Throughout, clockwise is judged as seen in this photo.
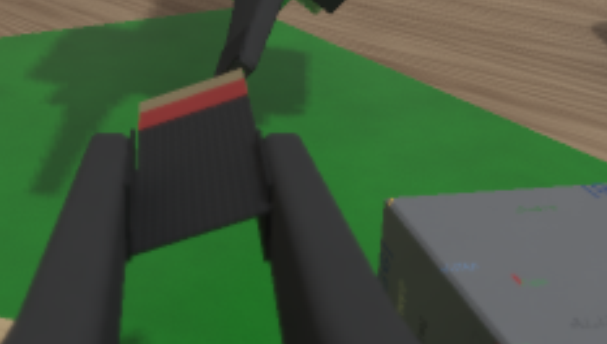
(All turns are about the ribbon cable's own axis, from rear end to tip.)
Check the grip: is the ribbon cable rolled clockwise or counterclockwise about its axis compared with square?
counterclockwise
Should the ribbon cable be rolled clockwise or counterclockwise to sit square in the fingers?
clockwise
